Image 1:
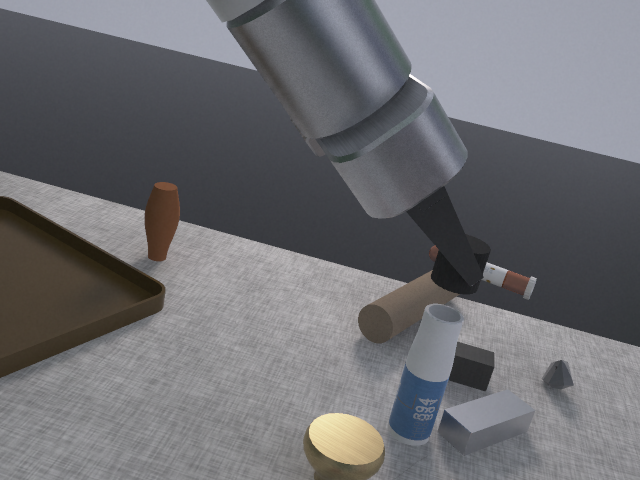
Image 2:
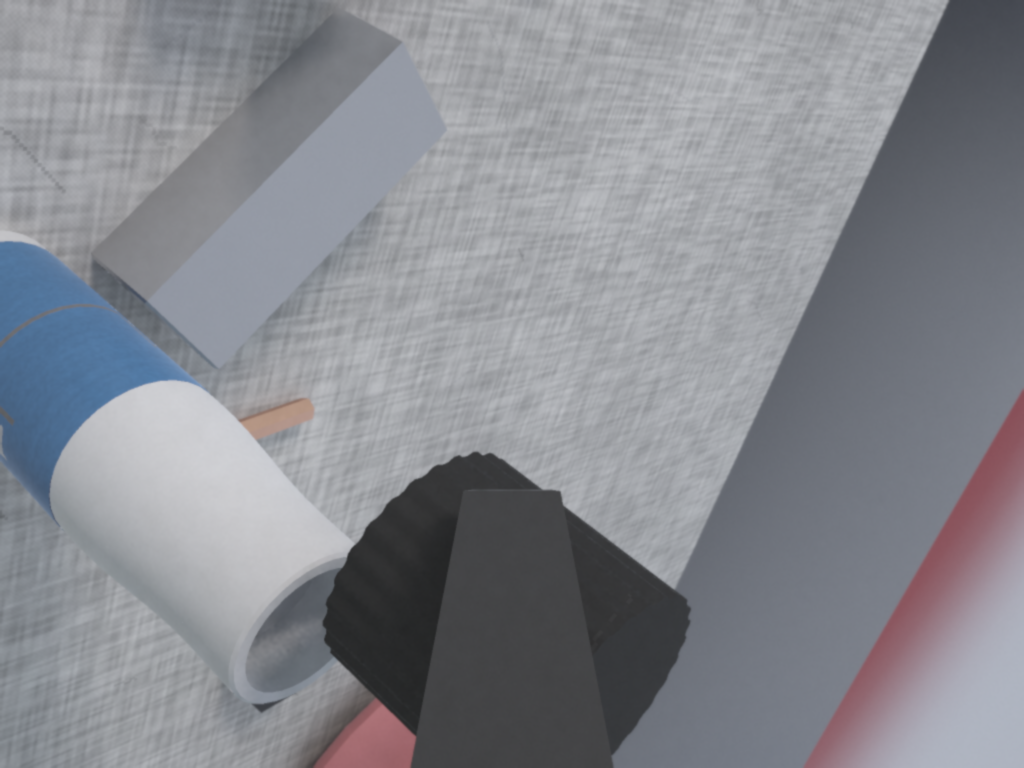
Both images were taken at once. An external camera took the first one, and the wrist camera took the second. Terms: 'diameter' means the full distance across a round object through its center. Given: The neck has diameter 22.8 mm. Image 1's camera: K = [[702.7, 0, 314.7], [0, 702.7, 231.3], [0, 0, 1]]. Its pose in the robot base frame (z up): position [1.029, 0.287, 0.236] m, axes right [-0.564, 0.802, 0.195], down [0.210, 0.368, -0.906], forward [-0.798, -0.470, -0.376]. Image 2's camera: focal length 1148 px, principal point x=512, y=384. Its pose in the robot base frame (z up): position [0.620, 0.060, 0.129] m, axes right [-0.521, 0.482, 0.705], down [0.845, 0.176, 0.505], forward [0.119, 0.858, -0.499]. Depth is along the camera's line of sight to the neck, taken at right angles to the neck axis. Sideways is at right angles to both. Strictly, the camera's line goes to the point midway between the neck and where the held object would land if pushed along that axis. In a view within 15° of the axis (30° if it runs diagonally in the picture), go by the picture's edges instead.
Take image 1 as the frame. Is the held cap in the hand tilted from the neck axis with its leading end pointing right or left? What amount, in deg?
0.8° left
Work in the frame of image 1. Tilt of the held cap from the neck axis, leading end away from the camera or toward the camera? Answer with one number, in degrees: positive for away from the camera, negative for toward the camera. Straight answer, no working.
+0.2
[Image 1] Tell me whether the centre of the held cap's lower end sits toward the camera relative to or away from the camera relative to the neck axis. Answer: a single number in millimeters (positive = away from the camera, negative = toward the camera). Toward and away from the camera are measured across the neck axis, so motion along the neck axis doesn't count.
+19.4
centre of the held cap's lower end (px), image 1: x=453, y=282
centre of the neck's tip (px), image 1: x=444, y=313
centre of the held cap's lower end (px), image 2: x=423, y=559
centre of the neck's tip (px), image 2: x=309, y=630
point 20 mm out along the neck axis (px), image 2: x=417, y=737
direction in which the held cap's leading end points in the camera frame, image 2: [-0.71, -0.51, 0.49]
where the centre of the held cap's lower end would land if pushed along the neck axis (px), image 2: x=356, y=500
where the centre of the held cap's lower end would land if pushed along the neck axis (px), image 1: x=448, y=299
